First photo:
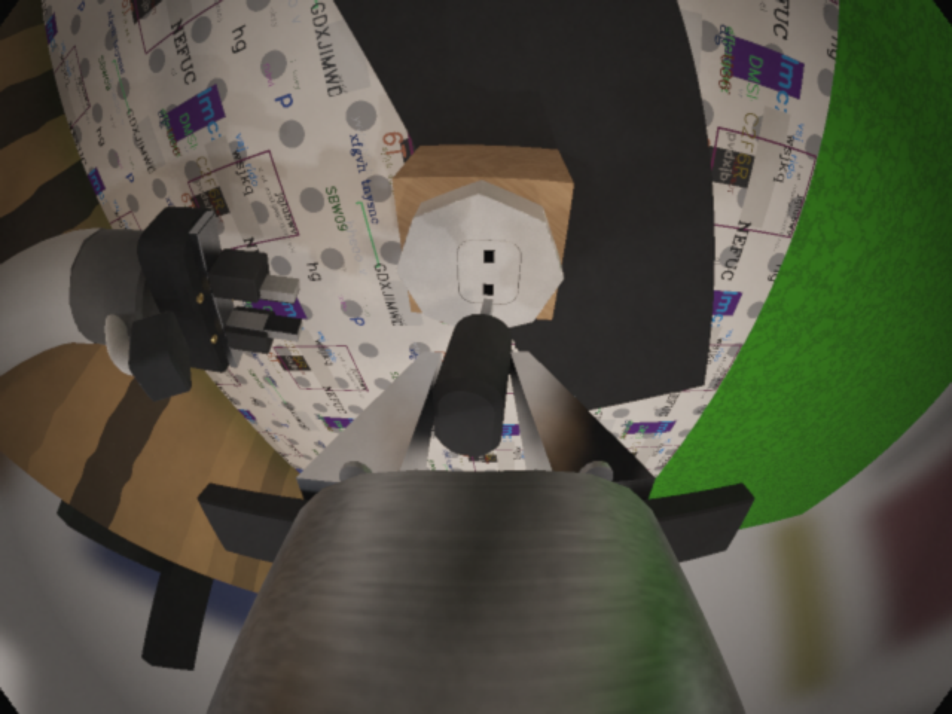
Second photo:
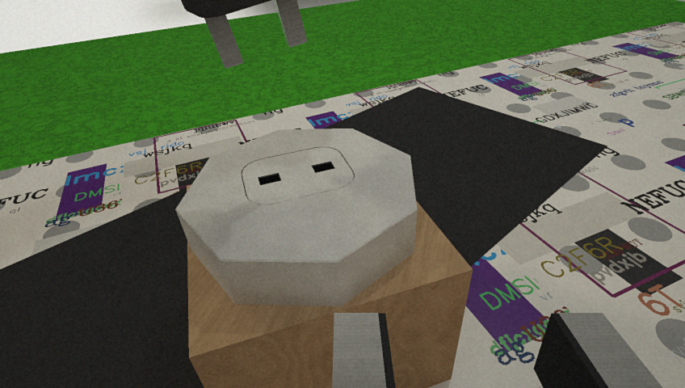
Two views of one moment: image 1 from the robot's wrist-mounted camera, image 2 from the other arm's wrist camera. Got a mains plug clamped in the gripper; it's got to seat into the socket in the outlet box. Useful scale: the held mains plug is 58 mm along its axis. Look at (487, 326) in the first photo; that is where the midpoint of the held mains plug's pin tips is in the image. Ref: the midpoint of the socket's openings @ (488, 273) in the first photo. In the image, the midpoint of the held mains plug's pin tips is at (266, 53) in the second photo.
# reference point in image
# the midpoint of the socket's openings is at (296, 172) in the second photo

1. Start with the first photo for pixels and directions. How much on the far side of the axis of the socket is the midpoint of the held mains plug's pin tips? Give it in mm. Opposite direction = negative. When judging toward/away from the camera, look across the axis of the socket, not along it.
-4.1

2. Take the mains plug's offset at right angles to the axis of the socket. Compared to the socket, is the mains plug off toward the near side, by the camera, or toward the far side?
Toward the near side, 4.1 mm.

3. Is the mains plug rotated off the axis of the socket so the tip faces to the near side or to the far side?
far side

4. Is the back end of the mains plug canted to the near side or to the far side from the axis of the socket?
near side

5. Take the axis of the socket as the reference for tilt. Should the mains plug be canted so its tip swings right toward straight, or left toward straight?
Left

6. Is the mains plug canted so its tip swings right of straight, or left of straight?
Right

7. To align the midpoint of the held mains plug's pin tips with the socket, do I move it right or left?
left
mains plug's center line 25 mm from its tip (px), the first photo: (480, 361)
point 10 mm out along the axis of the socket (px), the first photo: (487, 284)
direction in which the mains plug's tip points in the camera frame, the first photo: [0.14, -0.61, 0.78]
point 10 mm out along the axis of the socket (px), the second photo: (293, 151)
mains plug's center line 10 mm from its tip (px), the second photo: (255, 23)
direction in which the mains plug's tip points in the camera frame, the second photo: [0.19, 0.72, 0.67]
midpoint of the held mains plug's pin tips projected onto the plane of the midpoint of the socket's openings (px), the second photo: (285, 172)
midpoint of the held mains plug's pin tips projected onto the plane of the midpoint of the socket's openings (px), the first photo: (492, 267)
